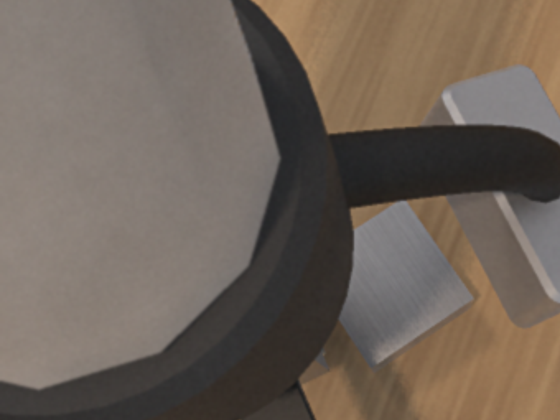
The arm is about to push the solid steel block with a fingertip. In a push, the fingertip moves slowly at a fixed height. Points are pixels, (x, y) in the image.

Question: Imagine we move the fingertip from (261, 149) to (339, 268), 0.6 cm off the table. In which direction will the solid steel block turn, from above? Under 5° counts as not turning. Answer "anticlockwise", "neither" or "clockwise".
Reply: anticlockwise

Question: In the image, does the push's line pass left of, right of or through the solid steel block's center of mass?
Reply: Left of it

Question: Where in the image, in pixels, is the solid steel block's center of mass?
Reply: (388, 286)
